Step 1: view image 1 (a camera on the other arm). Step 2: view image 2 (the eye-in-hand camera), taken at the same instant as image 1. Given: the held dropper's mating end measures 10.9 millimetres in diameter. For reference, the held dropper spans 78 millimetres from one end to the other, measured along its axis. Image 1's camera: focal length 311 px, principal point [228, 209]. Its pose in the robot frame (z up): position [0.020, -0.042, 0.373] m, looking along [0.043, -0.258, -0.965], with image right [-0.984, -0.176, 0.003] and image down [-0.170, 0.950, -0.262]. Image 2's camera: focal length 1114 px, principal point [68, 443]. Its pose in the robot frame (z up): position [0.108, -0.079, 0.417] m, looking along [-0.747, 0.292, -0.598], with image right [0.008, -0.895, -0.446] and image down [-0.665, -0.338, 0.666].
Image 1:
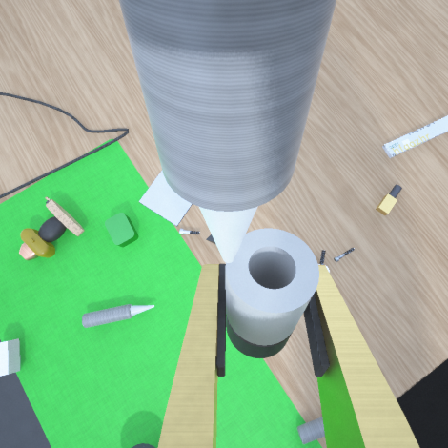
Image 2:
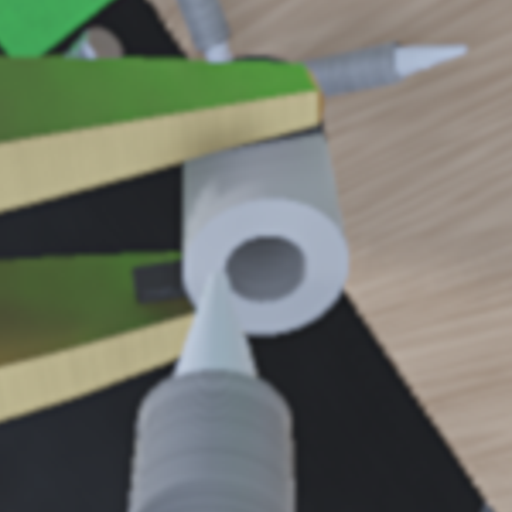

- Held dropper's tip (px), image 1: [228, 257]
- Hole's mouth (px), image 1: [272, 266]
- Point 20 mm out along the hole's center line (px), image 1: [284, 216]
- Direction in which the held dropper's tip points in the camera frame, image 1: [0.00, 0.58, 0.81]
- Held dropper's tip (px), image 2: [218, 278]
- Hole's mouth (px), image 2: [265, 269]
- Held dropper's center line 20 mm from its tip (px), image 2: [215, 387]
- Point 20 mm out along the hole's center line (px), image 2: [274, 364]
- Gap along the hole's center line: 15.5 mm
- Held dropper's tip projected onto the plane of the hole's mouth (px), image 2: [215, 208]
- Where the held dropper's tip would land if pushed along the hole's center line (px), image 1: [228, 291]

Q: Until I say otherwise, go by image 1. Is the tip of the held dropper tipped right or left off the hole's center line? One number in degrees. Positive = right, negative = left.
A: 0

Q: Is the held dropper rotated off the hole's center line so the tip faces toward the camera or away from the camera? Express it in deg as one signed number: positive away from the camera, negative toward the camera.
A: 2

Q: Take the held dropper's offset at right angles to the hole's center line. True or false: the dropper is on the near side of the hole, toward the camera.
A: True
